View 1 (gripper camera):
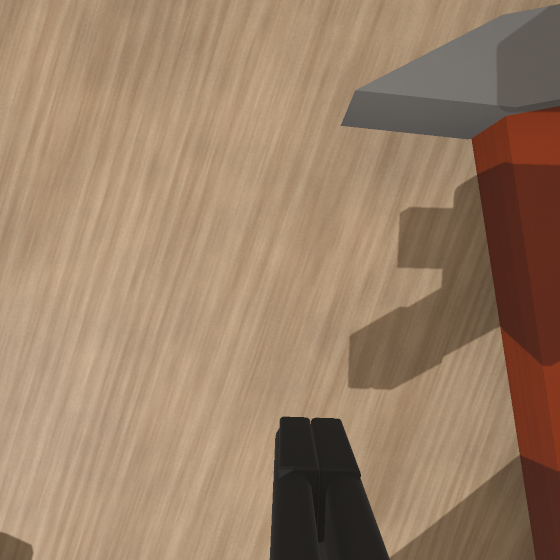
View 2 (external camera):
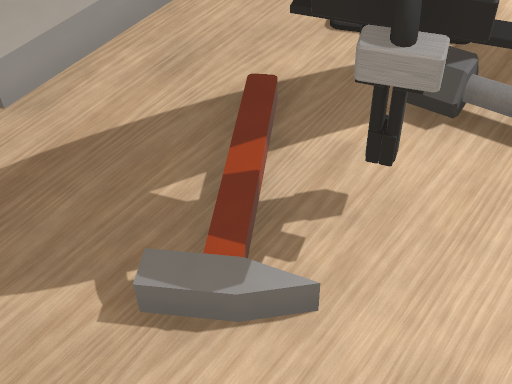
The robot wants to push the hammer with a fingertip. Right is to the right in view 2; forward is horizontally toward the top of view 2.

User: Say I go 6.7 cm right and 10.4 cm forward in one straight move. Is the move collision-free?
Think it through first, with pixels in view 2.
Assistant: Path of the gripper's tip: (381, 154) to (445, 68)
Height above the table: 4.1 cm to 4.1 cm
After 10.1 cm, a finger hits the dumbbell at (448, 76).
Answer: No.
